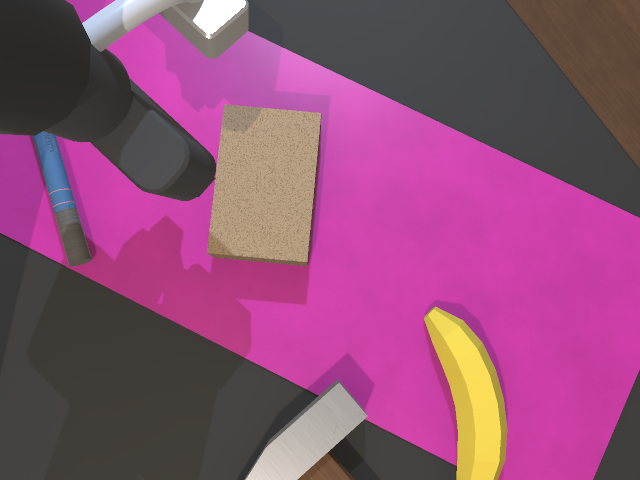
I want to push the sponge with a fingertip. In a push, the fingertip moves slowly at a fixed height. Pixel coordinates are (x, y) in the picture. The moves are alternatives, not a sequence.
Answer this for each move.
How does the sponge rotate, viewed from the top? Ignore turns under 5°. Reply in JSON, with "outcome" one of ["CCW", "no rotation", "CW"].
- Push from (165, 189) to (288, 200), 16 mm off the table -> {"outcome": "CCW"}
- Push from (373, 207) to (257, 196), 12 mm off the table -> {"outcome": "CW"}
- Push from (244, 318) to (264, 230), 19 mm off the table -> {"outcome": "no rotation"}
